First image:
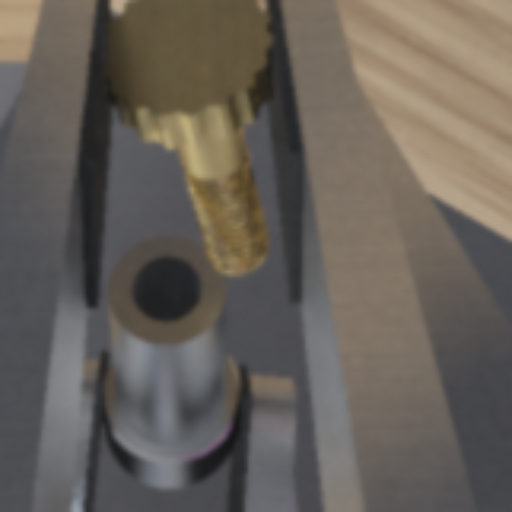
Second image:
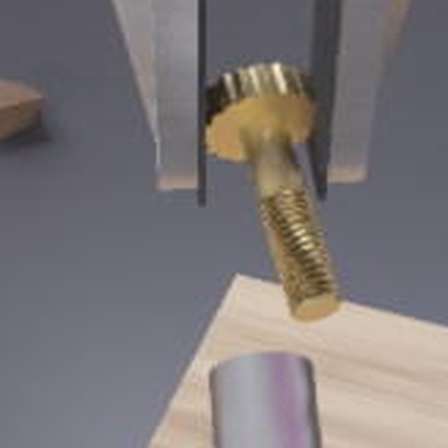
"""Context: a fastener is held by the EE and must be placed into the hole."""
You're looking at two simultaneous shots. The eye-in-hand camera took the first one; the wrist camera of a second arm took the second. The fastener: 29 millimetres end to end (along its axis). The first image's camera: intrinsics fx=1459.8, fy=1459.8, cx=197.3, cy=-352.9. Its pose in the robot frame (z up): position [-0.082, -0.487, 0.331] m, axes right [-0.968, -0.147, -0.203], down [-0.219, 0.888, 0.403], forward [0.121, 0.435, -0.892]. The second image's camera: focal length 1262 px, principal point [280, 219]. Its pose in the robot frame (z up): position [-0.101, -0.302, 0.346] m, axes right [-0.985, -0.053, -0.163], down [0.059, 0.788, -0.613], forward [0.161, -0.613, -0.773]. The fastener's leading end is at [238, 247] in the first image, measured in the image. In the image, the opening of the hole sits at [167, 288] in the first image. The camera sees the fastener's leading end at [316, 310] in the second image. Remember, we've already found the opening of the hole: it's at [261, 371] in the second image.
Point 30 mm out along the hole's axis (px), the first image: [159, 84]
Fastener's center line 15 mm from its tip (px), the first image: [212, 147]
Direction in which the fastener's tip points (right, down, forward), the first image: [0.17, 0.81, 0.56]
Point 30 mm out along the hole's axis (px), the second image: [238, 136]
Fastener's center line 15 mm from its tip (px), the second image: [282, 196]
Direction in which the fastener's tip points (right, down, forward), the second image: [0.25, 0.85, -0.46]
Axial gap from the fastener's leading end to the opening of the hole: 0.67 cm
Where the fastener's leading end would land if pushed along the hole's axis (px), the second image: [323, 367]
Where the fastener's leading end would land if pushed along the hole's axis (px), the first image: [238, 288]
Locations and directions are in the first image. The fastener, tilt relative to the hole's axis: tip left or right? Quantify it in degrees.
9° right
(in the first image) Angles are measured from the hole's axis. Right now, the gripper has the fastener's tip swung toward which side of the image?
Right
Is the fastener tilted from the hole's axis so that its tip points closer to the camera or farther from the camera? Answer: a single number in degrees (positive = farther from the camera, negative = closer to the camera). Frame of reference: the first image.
0
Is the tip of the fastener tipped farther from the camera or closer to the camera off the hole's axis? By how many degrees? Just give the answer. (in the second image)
1° farther
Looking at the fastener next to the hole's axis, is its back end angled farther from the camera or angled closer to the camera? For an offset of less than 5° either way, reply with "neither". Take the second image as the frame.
neither
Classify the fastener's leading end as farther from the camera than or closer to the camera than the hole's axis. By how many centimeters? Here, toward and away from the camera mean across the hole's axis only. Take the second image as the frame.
0.07 cm farther
